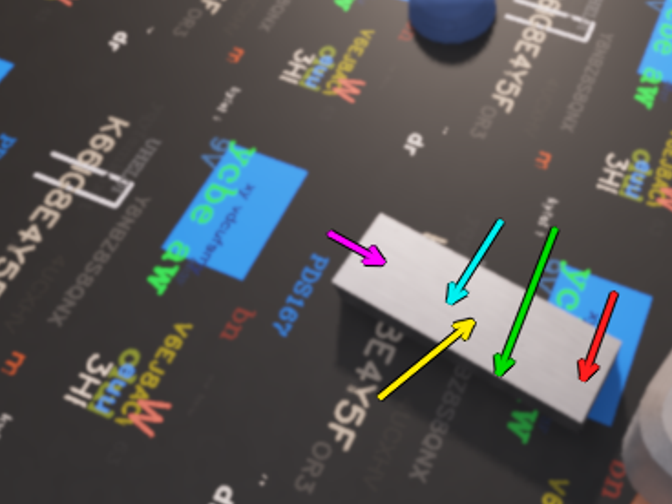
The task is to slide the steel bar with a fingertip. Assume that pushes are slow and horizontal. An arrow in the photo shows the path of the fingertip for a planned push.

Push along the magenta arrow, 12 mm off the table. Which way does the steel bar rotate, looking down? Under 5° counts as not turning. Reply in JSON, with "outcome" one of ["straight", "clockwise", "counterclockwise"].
{"outcome": "straight"}
